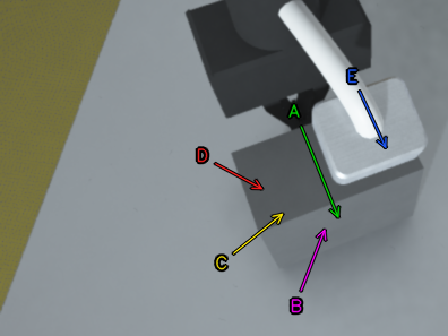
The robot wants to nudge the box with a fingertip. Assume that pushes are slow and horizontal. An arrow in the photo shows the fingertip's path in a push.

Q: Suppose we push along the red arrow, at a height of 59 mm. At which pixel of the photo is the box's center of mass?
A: [330, 187]

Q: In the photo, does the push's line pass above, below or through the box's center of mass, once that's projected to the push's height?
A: Below it

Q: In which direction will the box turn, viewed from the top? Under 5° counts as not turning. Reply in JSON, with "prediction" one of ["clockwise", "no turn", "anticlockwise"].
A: {"prediction": "anticlockwise"}
